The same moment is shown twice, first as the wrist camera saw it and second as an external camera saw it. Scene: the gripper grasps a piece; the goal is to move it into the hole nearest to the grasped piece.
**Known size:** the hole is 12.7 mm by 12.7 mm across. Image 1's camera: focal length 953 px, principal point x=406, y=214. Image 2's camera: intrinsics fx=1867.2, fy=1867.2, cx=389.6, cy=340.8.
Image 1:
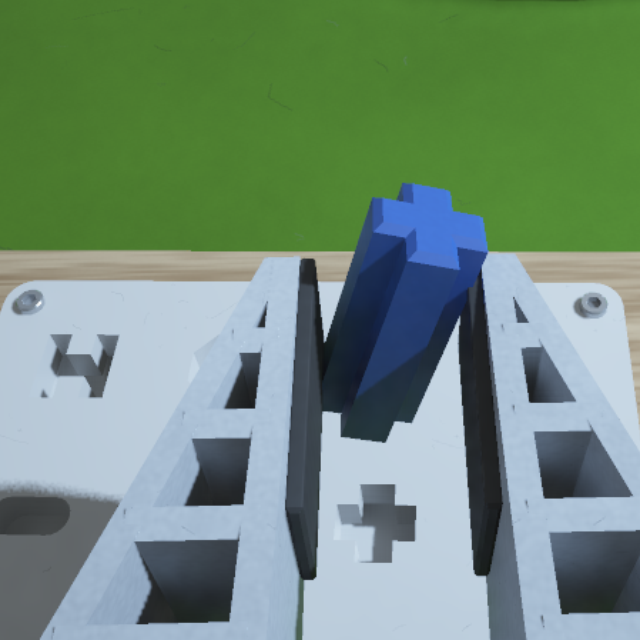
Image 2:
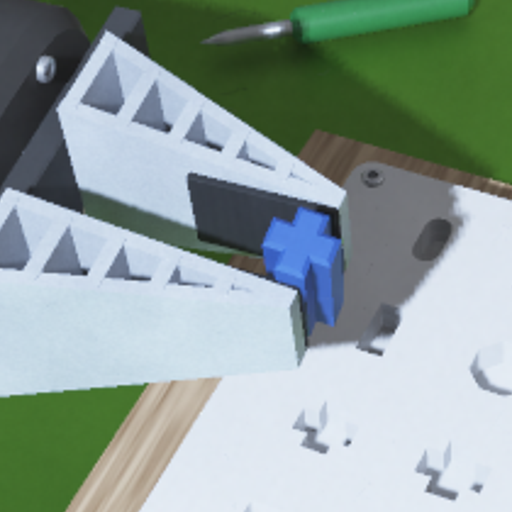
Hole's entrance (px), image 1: x=375, y=522
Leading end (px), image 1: x=361, y=402
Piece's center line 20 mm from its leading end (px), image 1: x=403, y=292
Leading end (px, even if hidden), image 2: x=308, y=304
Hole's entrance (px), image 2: x=325, y=427
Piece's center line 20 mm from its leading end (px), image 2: x=304, y=264
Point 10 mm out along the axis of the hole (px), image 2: x=323, y=396
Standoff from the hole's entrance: 38.8 mm
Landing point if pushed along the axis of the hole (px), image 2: x=320, y=429
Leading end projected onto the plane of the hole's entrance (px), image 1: x=381, y=527

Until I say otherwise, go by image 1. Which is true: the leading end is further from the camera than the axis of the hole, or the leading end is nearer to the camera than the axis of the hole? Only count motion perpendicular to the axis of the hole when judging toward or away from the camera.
Nearer

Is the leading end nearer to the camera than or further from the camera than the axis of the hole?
Nearer

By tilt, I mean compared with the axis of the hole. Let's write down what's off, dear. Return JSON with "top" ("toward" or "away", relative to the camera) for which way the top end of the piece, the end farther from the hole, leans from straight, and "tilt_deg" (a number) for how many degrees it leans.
{"top": "away", "tilt_deg": 6}

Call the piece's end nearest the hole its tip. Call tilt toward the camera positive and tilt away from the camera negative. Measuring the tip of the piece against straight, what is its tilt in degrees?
+6°

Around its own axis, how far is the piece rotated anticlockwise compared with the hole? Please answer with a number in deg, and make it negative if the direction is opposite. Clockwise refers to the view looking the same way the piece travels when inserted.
4

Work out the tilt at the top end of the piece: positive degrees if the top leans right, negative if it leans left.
+20°

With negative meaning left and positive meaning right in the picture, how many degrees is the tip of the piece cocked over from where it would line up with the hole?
-20°
